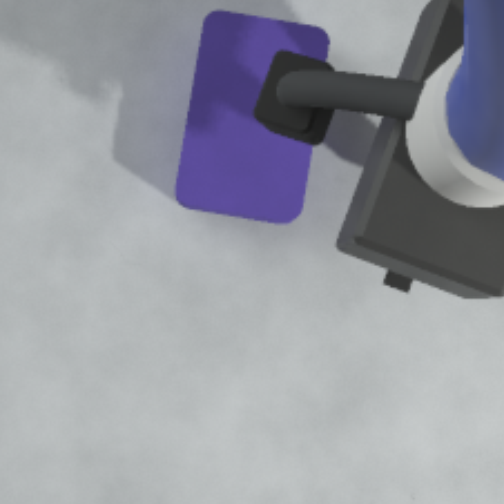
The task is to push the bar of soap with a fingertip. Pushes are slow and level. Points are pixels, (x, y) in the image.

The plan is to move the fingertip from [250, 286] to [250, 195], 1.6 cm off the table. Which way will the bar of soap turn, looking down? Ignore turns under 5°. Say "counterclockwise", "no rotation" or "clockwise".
no rotation
